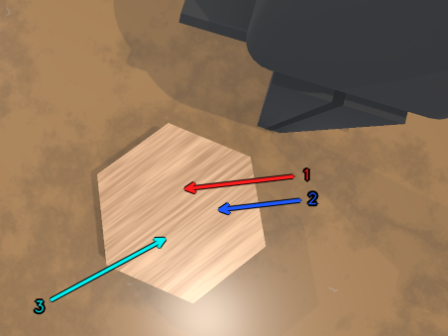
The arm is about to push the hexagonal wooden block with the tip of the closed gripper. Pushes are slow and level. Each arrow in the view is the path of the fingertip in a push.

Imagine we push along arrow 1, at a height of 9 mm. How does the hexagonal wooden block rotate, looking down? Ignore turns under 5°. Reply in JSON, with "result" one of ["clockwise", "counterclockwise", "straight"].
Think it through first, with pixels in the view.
The push goes from (292, 176) to (186, 188).
In the view, it goes mostly left.
The center of mass is at (177, 212).
The push's line passes above the center of mass.
Pushing left, above the center of mass, turns it counterclockwise.
Answer: {"result": "counterclockwise"}
